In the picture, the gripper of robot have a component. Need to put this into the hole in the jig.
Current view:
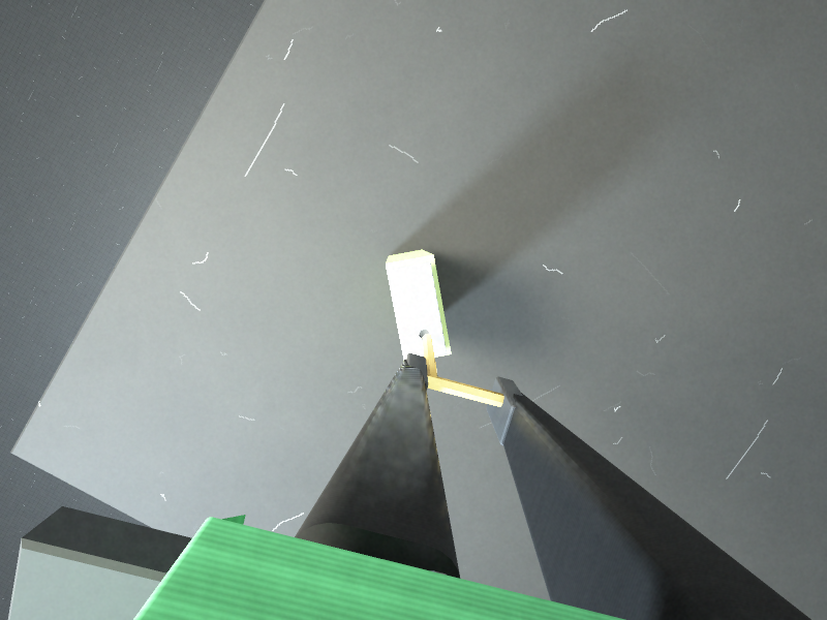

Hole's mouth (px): (424, 334)
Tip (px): (427, 338)
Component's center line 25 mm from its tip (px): (428, 352)
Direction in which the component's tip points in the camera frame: [0.00, -0.15, 0.99]
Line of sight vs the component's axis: 12°
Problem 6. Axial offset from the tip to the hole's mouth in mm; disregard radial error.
Unclear when looking along the axis: about 0 to 10 mm. A look from the side would settle it.
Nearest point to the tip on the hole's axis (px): (425, 336)
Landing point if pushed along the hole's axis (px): (426, 336)
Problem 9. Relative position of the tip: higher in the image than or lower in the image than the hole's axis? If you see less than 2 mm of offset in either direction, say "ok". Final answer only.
ok
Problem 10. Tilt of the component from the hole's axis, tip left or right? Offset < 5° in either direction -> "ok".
ok
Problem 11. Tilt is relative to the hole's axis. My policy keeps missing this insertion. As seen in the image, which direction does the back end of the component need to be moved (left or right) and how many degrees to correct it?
Right, 2 degrees
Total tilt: 2°
